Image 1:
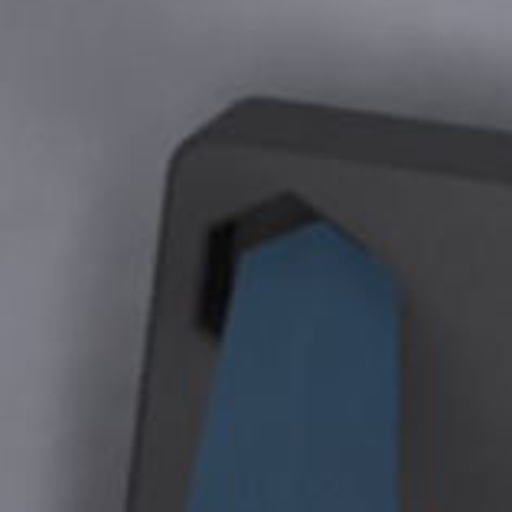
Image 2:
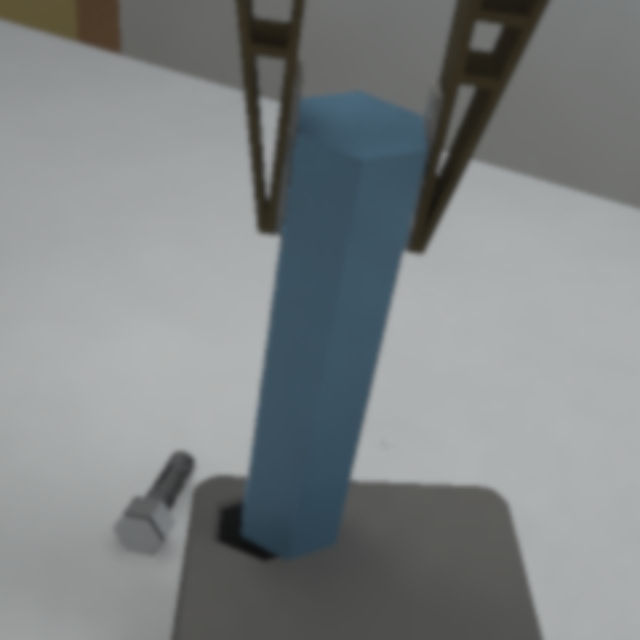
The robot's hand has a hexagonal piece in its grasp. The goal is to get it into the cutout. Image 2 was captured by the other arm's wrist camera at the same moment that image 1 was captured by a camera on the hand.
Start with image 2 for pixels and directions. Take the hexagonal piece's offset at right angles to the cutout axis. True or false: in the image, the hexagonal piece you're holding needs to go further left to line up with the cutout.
True
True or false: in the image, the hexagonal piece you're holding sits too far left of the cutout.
False
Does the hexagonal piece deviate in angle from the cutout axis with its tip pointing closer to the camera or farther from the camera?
Farther
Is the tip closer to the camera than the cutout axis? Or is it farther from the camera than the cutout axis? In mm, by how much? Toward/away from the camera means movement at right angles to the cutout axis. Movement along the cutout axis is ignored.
Closer, 0.9 mm
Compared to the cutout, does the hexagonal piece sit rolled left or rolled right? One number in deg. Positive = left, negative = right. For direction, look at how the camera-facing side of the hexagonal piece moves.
0
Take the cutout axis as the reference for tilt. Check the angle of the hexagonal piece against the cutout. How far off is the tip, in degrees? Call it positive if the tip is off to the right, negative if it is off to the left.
-5°
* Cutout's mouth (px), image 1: (279, 290)
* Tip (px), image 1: (313, 307)
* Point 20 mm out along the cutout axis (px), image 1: (256, 327)
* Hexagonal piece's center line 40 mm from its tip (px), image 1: (297, 462)
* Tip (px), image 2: (289, 519)
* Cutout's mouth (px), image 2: (266, 523)
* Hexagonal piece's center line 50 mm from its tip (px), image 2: (325, 321)
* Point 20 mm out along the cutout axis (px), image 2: (269, 441)
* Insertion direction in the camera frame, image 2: [-0.05, 0.82, 0.58]
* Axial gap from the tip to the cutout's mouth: 1.9 mm
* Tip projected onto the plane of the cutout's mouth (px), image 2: (289, 527)
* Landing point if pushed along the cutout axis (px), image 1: (315, 304)
